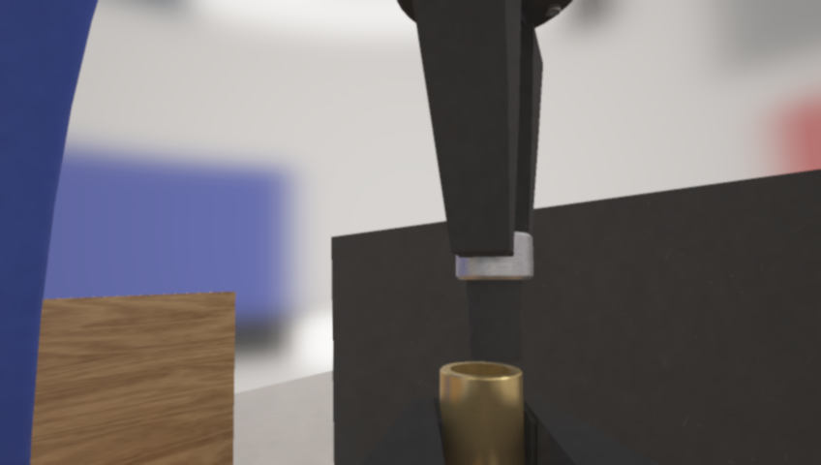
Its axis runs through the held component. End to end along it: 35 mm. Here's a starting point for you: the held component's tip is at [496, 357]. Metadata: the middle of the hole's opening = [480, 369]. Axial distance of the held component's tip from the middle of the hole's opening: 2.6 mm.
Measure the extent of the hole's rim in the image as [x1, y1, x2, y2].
[450, 363, 511, 375]

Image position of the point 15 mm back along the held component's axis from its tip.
[494, 304]

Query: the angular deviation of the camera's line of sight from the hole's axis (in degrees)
78.7°

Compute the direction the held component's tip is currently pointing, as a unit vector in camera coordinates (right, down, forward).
[0.00, 0.99, -0.11]

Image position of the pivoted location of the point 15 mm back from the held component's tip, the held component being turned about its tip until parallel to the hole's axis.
[494, 304]

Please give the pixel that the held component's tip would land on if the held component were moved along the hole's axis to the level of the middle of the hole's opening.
[496, 366]

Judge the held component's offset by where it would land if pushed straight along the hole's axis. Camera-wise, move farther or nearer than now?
Nearer

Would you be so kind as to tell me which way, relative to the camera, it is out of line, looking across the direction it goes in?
Away from the camera

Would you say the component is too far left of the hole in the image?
No

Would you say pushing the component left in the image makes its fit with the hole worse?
No
